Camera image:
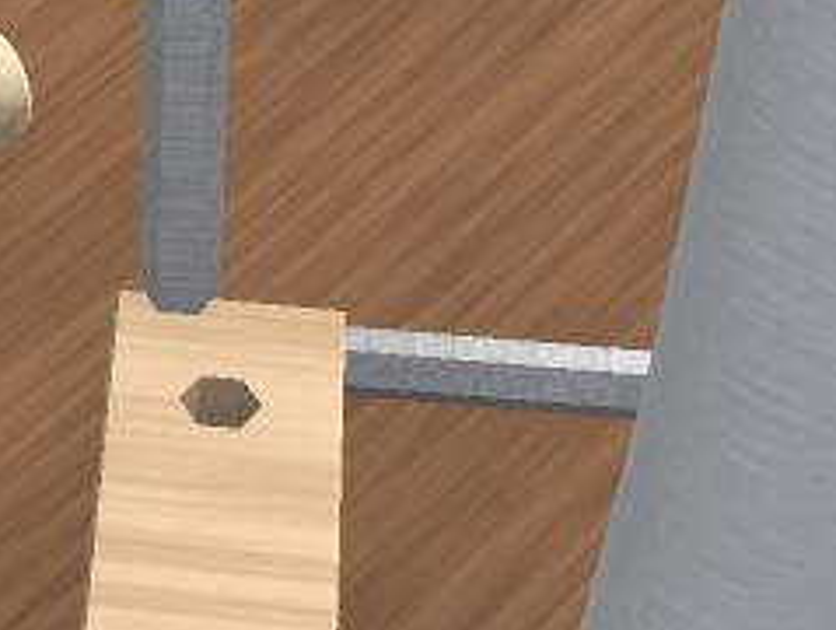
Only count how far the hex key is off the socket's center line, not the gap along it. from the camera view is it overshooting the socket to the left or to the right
to the left

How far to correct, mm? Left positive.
-4.3 mm

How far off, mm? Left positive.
4.3 mm

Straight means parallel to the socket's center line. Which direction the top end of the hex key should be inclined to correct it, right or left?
It should be inclined to the right.

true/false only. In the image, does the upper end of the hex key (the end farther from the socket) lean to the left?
true

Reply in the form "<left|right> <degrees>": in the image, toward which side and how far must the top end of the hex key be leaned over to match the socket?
right 3

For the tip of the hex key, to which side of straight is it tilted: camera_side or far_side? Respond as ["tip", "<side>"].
["tip", "far_side"]

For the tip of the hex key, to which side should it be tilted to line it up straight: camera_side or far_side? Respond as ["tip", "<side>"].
["tip", "camera_side"]

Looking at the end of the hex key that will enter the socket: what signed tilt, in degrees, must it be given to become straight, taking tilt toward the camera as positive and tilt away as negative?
5°

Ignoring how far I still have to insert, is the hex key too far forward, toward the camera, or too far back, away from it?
It's too far back.
